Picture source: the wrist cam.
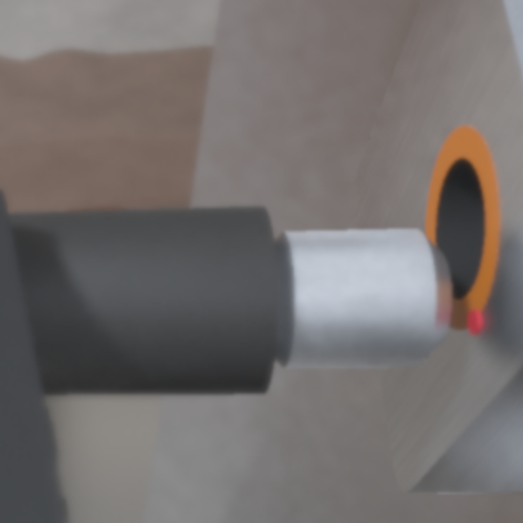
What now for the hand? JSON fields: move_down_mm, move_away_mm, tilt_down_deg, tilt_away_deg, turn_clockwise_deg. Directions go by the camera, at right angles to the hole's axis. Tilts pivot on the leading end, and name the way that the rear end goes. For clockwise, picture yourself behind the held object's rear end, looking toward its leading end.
{"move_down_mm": -5.6, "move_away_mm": 0.9, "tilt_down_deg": 0, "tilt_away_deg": 0, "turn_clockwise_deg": 0}
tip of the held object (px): (435, 297)
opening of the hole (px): (459, 229)
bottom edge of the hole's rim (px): (458, 299)
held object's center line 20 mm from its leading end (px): (189, 301)
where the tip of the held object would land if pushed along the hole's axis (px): (462, 297)
